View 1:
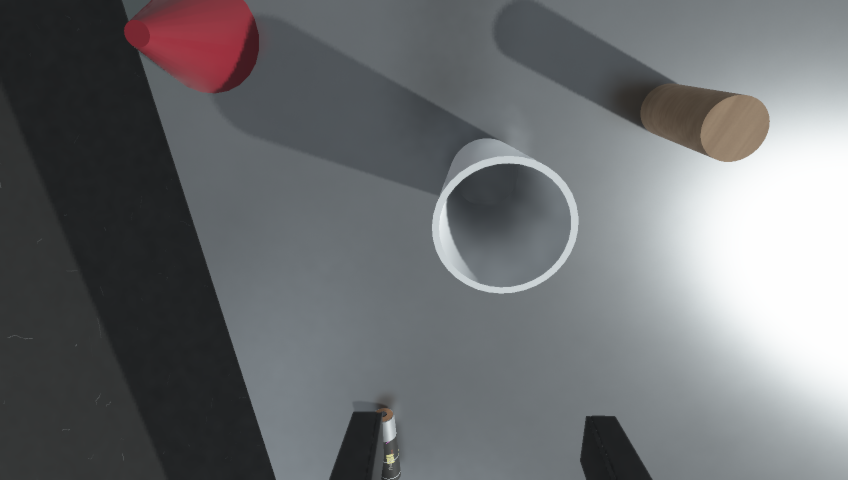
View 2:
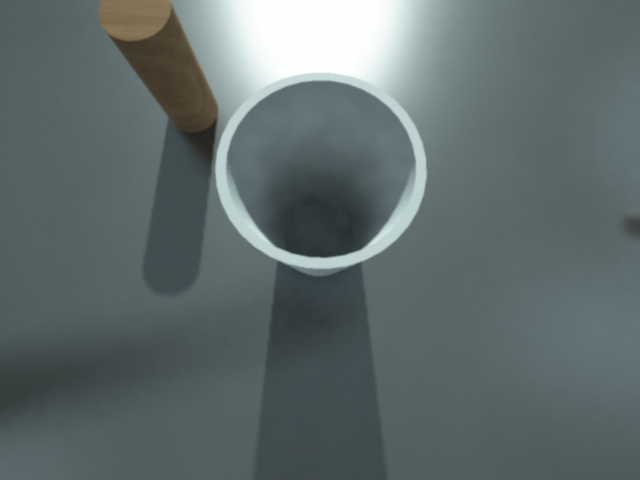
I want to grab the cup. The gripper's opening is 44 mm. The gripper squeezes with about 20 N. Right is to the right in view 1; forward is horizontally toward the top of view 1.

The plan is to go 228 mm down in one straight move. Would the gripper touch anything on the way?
No
